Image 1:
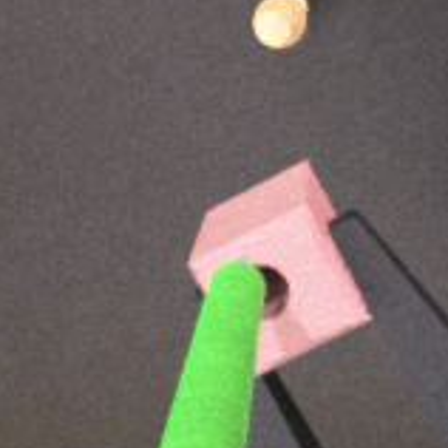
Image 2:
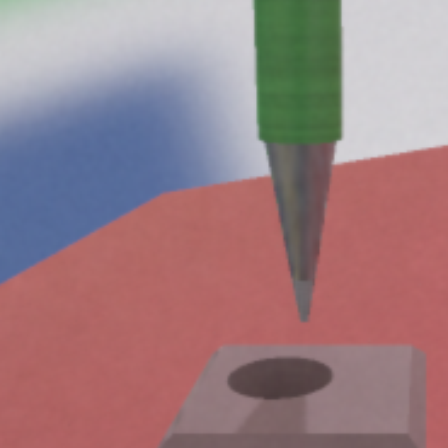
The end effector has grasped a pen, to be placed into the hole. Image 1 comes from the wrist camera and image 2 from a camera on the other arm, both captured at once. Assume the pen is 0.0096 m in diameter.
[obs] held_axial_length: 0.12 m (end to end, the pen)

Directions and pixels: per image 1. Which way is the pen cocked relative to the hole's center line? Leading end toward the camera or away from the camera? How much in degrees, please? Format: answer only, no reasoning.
away, 1°
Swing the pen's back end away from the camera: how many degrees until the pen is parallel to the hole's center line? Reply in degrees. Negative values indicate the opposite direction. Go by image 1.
1
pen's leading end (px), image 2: [304, 321]
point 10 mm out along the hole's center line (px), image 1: [258, 310]
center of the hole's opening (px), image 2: [280, 377]
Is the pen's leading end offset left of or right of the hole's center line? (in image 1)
left
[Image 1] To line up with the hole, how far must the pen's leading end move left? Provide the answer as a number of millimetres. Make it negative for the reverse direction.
-4.3
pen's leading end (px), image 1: [244, 254]
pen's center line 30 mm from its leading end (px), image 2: [299, 64]
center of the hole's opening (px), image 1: [260, 293]
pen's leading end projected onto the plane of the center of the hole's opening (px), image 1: [245, 249]
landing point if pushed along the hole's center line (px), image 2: [305, 346]
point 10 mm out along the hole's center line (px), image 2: [276, 290]
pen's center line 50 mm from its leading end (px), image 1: [225, 344]
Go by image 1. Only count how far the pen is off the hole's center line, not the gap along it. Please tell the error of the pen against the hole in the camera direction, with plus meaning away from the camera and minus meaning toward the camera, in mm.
-8.1 mm
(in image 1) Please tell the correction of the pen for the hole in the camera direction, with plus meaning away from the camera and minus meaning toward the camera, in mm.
+8.1 mm
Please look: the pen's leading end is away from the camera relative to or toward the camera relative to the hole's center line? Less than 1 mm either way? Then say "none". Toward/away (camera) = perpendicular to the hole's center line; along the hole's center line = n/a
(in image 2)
away
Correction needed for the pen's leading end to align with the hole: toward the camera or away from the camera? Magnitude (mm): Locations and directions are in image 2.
toward, 8.7 mm
